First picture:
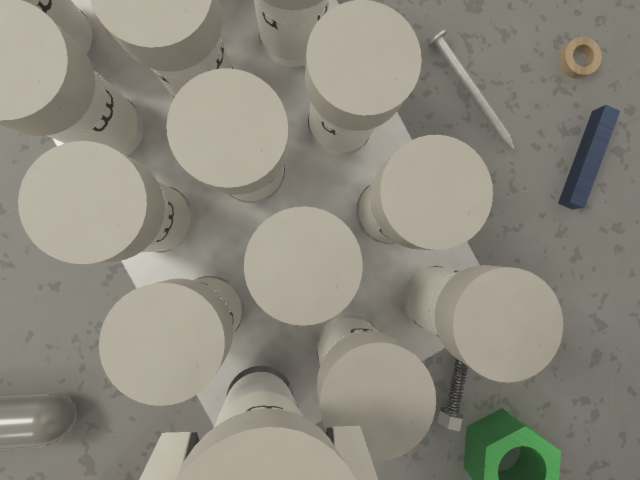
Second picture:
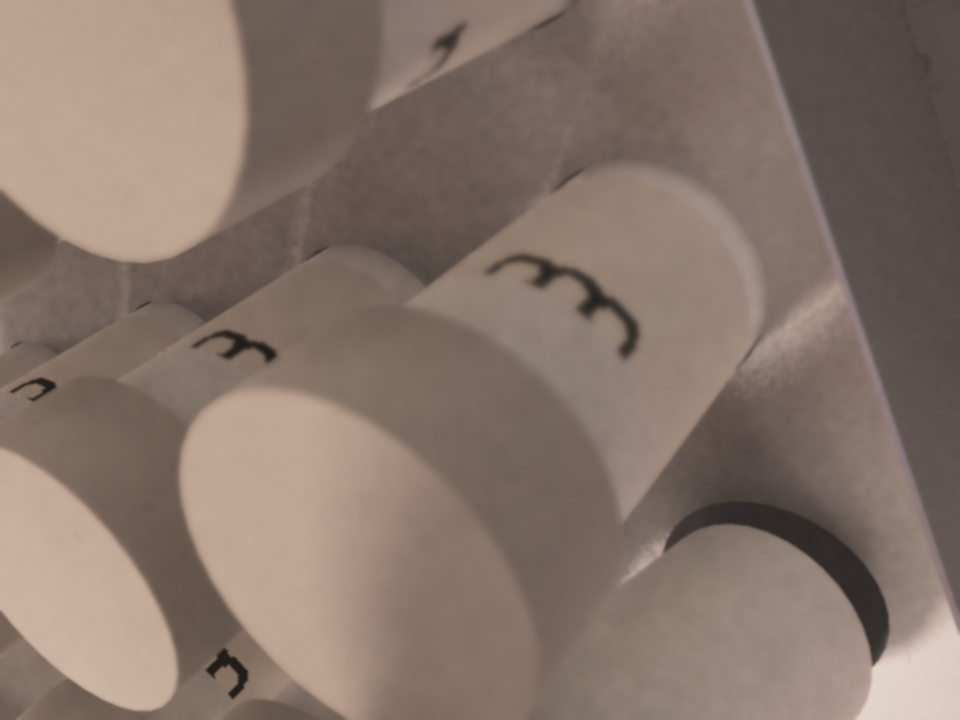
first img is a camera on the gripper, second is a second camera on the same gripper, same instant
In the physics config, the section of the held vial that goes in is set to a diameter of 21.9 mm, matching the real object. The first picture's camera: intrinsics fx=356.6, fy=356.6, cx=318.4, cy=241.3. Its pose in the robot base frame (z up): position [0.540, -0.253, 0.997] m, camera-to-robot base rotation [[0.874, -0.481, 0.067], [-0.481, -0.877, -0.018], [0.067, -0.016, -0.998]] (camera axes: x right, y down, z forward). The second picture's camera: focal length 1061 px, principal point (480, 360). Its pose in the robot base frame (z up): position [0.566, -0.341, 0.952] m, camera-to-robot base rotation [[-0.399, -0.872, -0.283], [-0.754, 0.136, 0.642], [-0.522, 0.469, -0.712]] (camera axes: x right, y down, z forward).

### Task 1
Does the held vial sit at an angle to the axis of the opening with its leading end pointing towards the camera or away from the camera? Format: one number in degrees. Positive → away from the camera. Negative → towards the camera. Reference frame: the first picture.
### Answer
13
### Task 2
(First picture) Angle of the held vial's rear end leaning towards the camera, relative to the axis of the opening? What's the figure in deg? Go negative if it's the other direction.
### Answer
13
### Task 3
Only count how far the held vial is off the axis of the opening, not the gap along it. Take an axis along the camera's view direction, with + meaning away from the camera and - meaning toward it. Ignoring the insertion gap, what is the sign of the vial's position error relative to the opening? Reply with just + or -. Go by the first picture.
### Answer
+
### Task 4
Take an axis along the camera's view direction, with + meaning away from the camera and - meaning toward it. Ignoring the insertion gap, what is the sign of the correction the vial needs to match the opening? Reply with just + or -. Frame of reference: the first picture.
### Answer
-
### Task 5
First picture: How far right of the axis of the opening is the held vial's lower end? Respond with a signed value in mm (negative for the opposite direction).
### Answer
0.3
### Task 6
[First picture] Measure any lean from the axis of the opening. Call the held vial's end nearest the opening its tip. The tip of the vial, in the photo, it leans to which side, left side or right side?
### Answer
left
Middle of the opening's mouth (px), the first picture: (259, 399)
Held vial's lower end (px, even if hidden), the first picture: (259, 407)
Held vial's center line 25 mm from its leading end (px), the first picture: (259, 427)
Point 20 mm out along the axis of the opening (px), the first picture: (253, 429)
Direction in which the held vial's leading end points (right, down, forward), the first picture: [-0.17, 0.23, 0.96]
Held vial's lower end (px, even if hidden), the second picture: (764, 627)
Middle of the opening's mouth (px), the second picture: (769, 597)
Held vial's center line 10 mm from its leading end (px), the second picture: (706, 680)
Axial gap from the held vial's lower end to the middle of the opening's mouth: 4.0 mm
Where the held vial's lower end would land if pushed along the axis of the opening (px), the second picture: (778, 600)
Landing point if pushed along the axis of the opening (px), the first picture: (260, 401)
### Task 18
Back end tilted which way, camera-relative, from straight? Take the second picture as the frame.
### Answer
Toward the camera.
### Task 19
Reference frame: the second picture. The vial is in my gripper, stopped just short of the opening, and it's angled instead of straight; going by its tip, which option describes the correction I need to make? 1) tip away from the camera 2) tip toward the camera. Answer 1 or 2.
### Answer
2
